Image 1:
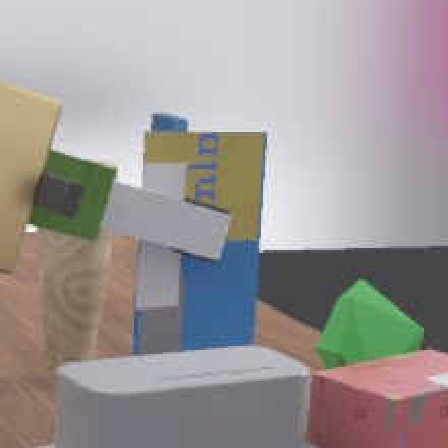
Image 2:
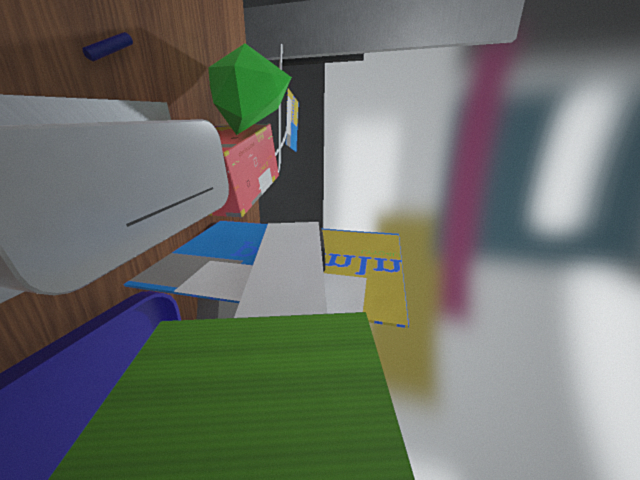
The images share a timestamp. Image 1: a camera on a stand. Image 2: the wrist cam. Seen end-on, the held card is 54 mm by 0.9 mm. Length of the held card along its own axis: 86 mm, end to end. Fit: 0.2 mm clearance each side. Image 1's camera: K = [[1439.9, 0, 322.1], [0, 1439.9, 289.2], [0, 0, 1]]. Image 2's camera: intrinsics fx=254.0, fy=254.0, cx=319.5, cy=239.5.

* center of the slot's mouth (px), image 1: (217, 373)
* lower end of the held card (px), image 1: (194, 350)
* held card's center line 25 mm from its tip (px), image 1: (198, 288)
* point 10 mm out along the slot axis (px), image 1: (219, 349)
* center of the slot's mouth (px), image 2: (178, 202)
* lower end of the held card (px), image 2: (183, 246)
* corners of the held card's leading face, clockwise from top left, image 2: (127, 281), (218, 221), (219, 223), (128, 283)
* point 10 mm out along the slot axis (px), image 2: (197, 204)
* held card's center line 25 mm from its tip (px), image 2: (238, 251)
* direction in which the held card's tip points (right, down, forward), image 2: [-0.97, -0.08, 0.21]
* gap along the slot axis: 14 mm
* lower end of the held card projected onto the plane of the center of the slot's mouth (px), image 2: (154, 243)
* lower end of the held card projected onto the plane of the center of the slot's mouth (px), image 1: (192, 385)
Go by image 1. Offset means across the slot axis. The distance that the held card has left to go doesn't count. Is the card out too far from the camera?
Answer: No
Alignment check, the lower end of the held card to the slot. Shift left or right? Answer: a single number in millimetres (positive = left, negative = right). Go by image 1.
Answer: -10
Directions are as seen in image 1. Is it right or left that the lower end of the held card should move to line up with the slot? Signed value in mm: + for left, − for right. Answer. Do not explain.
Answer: -10
